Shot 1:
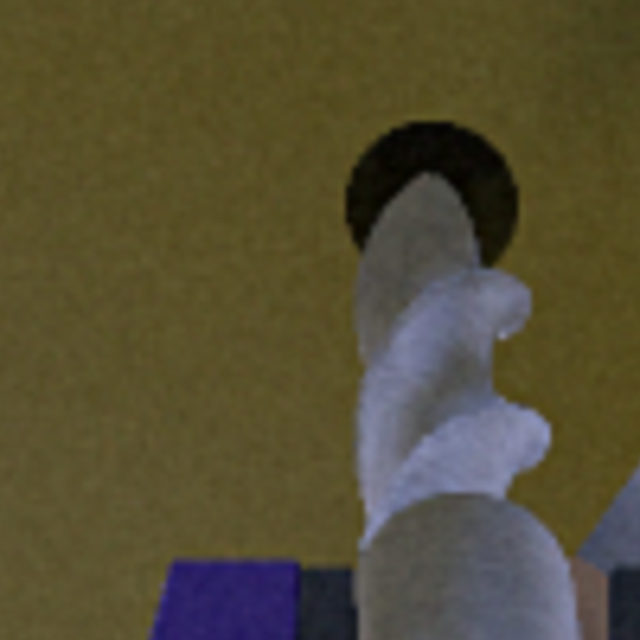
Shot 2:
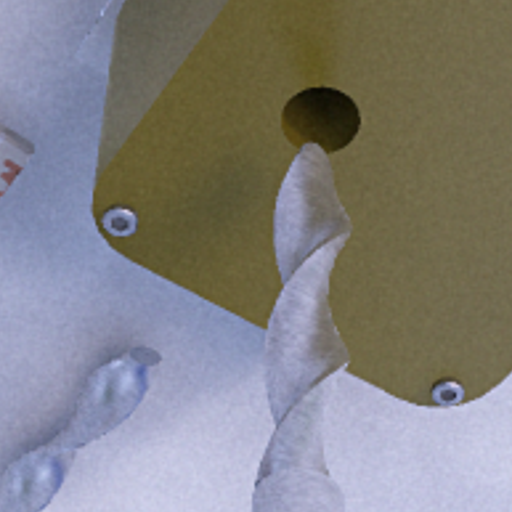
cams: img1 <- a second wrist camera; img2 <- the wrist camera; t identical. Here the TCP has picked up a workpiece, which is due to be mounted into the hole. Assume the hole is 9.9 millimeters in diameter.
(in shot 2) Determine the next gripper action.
Shift the workpiece 1 mm right. Then slide it straight in.
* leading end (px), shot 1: (439, 255)
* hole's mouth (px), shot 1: (432, 205)
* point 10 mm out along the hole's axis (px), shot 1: (428, 247)
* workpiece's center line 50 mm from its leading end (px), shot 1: (459, 555)
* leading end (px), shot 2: (315, 174)
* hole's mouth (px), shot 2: (320, 120)
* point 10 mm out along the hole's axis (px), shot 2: (321, 169)
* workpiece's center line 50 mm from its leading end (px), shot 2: (300, 465)
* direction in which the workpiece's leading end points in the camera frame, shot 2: [0.04, -0.72, 0.69]
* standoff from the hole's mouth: 11 mm
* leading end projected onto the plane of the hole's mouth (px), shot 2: (315, 119)
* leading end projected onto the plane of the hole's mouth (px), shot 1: (443, 208)

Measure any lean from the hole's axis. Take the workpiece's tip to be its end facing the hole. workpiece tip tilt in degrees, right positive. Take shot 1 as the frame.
-2
